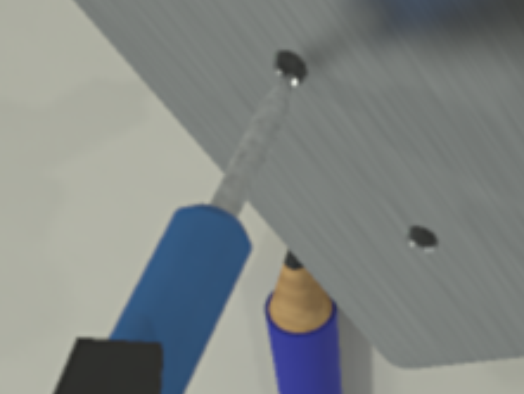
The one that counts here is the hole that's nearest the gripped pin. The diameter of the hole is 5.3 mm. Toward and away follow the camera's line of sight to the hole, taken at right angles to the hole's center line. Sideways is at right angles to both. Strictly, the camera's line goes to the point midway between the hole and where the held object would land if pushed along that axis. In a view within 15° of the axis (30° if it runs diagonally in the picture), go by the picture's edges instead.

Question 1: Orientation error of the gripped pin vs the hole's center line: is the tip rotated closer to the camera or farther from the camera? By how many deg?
closer, 9°
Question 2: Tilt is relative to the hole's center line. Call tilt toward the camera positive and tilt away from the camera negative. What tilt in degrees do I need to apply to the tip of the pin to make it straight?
-9°
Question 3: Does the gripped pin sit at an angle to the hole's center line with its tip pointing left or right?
left
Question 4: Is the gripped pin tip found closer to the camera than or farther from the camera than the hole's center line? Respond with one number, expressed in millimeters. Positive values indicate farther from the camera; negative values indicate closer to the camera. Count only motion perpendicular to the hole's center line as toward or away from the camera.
0.7
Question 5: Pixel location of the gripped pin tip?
(291, 74)
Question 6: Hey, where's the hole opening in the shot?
(289, 67)
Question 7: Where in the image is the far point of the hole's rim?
(282, 76)
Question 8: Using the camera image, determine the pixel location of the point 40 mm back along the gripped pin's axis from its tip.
(181, 296)
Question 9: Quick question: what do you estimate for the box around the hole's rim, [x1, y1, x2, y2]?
[274, 52, 305, 81]
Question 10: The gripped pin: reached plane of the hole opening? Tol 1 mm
yes
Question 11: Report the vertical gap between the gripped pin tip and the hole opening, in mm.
0.2 mm
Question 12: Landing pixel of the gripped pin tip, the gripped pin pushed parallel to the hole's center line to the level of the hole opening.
(292, 73)
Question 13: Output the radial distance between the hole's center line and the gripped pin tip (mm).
1.1 mm
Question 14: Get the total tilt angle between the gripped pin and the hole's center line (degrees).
13°
